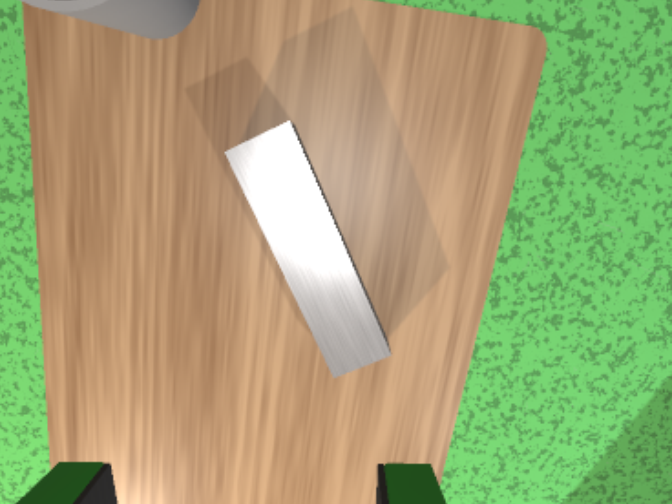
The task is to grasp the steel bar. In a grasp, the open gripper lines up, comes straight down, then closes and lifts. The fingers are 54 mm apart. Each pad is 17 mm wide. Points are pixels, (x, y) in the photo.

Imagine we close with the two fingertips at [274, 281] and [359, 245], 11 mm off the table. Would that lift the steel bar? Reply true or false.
true
